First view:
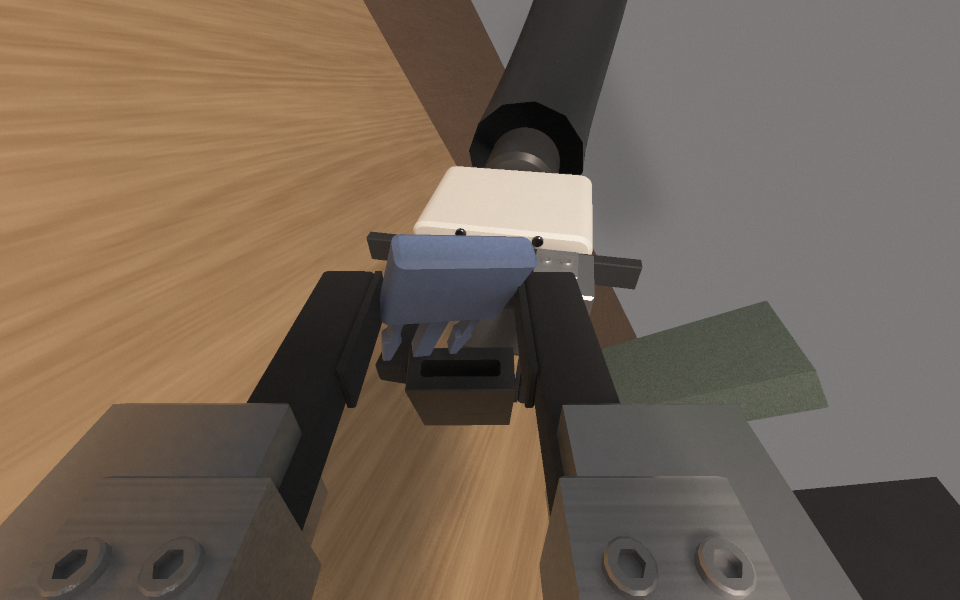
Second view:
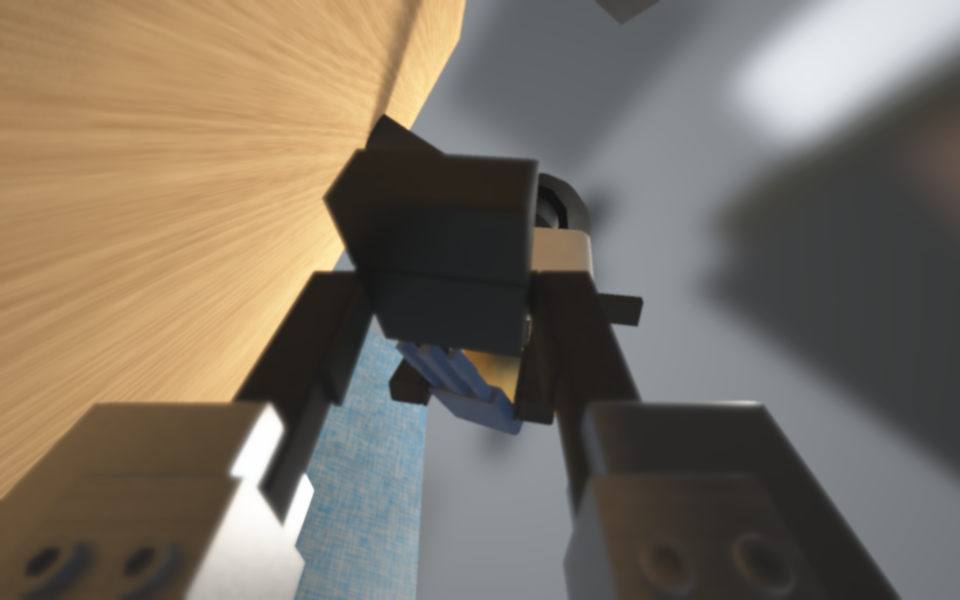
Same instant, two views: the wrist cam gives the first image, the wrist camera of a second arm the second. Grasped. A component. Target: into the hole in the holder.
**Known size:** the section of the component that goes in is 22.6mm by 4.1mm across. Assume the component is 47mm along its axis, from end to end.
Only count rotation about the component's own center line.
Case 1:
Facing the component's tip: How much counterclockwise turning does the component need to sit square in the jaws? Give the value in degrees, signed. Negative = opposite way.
13
